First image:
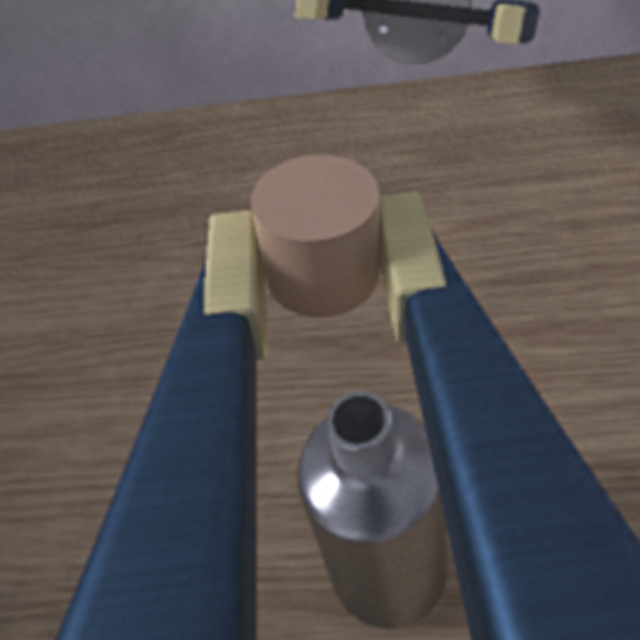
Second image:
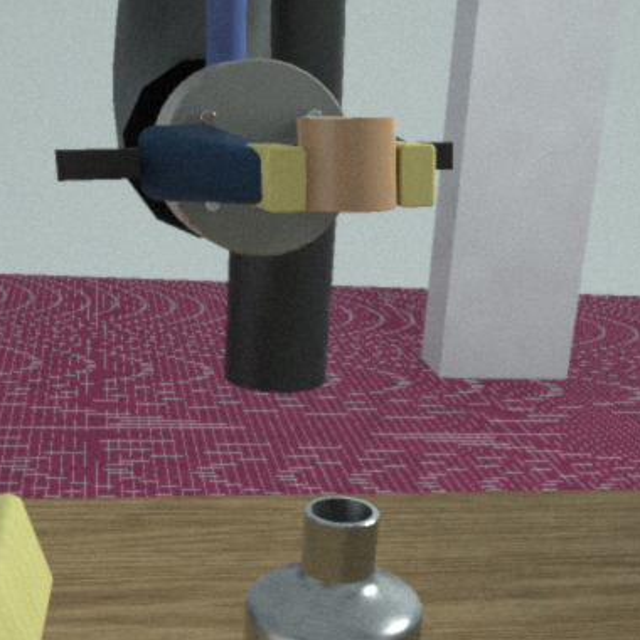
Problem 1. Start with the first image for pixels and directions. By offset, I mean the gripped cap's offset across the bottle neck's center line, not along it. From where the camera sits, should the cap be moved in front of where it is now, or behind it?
behind

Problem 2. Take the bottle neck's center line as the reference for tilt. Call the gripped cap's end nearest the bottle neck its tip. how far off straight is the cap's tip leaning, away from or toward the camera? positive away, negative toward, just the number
+5°

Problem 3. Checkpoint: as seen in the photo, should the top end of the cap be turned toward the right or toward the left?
left

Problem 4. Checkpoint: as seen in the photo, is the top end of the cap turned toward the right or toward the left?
right

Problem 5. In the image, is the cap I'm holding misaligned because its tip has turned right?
No
